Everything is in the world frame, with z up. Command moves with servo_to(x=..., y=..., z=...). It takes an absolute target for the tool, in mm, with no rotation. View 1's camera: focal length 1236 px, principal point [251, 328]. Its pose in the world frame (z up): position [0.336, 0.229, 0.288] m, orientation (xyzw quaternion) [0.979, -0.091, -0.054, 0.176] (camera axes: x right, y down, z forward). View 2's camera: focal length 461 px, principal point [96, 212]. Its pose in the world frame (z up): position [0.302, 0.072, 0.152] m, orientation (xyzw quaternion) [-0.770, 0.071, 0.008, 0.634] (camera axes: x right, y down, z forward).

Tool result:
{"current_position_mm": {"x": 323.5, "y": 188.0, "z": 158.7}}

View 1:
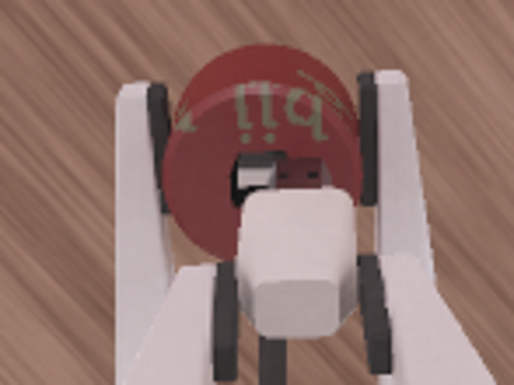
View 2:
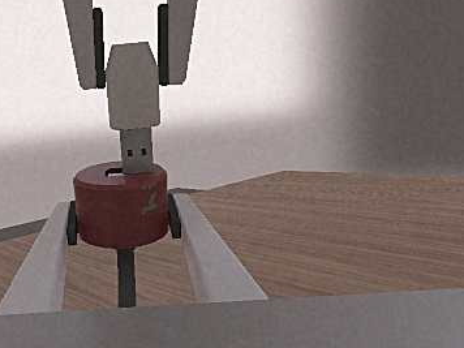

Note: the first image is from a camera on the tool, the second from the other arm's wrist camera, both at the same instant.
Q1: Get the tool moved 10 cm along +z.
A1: servo_to(x=323.5, y=188.0, z=258.7)
